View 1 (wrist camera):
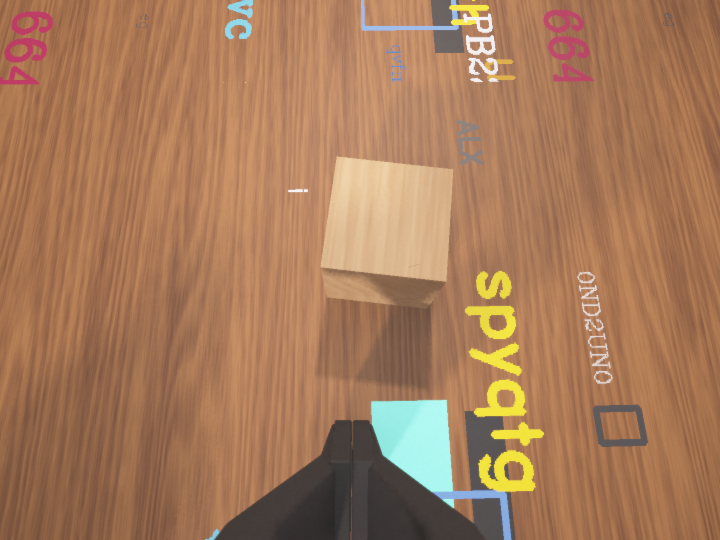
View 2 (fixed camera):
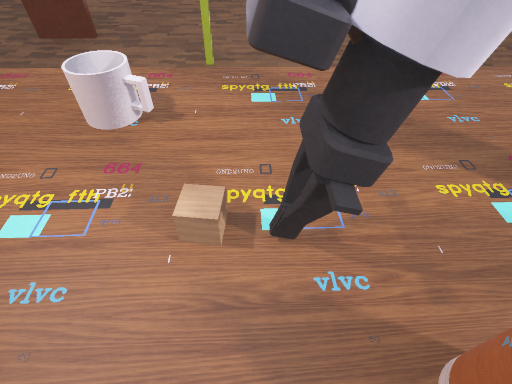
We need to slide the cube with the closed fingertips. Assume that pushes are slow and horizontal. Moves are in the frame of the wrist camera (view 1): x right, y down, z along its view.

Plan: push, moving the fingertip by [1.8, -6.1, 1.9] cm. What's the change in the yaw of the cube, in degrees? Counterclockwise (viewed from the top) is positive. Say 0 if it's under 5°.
14

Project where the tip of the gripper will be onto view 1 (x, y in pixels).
[400, 277]

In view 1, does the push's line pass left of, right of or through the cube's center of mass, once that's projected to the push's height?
Right of it

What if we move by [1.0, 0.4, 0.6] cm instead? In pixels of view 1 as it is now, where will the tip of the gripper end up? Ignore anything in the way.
[379, 462]
